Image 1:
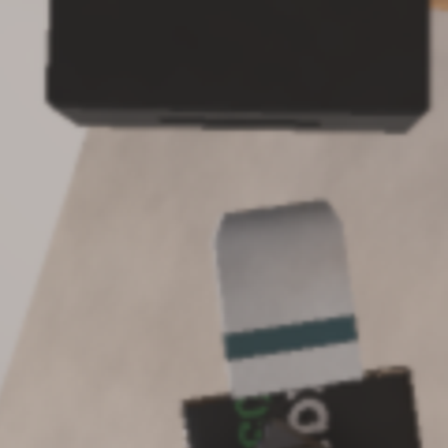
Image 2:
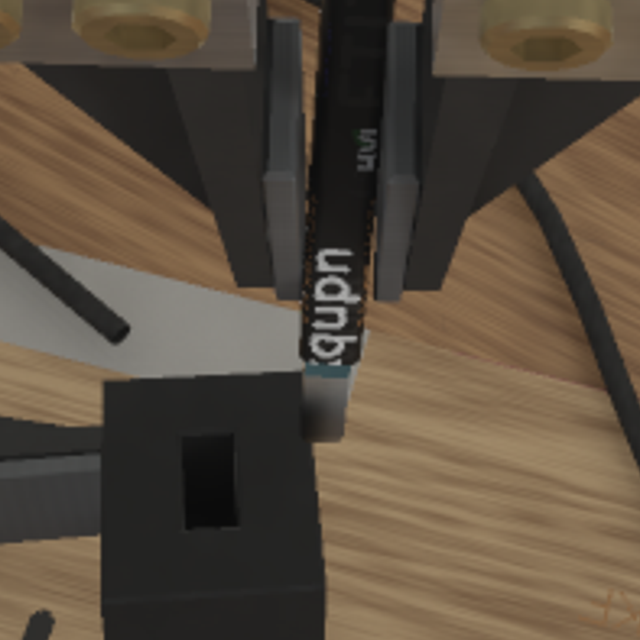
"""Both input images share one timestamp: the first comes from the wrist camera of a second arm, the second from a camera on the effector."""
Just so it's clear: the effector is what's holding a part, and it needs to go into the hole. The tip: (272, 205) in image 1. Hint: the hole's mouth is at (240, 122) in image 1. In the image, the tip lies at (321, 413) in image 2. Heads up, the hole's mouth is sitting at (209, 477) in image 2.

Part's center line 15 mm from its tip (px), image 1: (300, 419)
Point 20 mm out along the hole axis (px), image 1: (231, 430)
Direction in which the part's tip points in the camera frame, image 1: [-0.14, -0.98, 0.15]
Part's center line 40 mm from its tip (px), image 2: (354, 12)
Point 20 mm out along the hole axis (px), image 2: (204, 326)
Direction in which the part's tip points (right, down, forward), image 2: [-0.10, 0.81, 0.58]
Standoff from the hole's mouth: 5 mm
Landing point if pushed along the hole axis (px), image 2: (320, 450)
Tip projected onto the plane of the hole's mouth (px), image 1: (274, 132)
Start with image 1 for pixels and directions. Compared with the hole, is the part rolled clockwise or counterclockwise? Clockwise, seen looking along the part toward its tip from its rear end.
Clockwise
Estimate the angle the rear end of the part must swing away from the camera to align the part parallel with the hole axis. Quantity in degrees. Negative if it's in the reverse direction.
-3
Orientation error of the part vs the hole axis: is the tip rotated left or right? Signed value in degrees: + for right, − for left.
-9
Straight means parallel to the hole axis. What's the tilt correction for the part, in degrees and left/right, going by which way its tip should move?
9° right
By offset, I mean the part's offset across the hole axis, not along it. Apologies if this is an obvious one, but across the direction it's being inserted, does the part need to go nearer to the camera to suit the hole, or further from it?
nearer
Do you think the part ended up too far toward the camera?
No
